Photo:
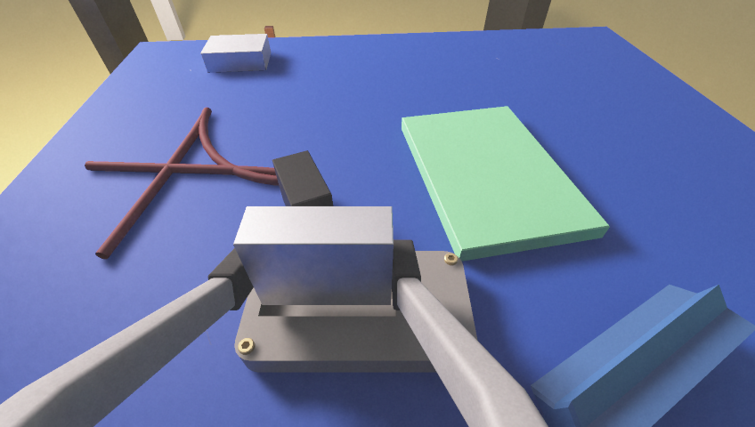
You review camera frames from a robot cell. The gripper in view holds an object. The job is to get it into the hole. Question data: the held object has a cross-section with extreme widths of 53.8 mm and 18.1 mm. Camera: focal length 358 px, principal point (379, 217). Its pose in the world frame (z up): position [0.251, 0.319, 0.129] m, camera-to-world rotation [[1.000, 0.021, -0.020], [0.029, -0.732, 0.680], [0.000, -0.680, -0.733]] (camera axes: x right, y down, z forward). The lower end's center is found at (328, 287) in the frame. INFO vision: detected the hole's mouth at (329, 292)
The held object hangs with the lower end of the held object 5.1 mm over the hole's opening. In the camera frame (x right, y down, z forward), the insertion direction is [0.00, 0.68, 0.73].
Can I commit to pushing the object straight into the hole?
Yes. It's lined up and straight, so guide it straight in.

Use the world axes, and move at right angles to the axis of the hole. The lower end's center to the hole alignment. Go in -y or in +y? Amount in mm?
+y, 0.3 mm

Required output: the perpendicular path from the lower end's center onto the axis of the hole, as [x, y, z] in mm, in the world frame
[0.0, 0.3, 0.0]

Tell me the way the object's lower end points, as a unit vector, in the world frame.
[0.00, 0.00, -1.00]
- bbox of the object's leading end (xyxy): [262, 269, 390, 305]
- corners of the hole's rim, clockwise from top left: (269, 270), (395, 270), (396, 316), (258, 316)
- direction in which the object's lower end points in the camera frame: [0.00, 0.68, 0.73]
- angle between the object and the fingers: 62°
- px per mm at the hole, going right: 2.3
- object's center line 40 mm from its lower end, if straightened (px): (316, 226)
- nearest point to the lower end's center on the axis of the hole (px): (328, 286)
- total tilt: 0°
